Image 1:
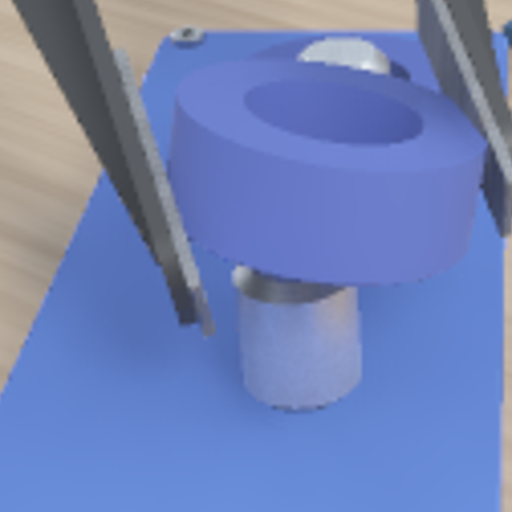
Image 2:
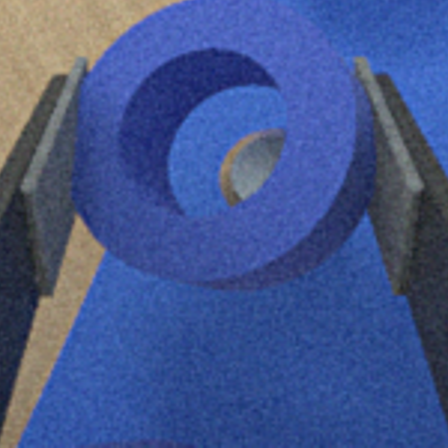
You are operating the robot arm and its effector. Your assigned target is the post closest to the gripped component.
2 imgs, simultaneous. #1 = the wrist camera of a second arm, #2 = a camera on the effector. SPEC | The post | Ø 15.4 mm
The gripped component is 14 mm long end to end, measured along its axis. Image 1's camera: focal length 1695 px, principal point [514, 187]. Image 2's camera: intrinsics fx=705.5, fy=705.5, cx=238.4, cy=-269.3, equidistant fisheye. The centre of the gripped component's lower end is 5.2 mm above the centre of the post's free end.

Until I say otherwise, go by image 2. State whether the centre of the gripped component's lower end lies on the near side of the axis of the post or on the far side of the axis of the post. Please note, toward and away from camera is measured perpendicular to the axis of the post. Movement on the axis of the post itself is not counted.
Far side
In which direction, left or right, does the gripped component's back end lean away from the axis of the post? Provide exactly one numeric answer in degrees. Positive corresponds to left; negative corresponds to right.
13.6
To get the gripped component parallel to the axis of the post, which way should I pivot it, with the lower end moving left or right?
Left
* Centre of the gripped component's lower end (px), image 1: [318, 219]
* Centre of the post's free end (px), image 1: [293, 258]
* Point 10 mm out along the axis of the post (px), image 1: [288, 188]
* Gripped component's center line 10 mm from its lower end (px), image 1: [329, 144]
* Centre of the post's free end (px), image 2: [271, 171]
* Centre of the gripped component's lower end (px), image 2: [242, 158]
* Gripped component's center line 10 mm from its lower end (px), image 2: [212, 139]
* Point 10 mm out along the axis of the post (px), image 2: [262, 147]
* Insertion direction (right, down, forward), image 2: [0.15, 0.81, 0.57]
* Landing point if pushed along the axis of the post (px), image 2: [247, 169]
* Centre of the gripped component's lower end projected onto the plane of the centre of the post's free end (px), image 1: [320, 255]
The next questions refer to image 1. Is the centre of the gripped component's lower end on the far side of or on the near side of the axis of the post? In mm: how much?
0 mm
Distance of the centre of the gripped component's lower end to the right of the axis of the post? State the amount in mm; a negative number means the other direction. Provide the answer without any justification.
3
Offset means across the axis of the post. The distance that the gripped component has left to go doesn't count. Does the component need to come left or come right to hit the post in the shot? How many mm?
Left, 3 mm
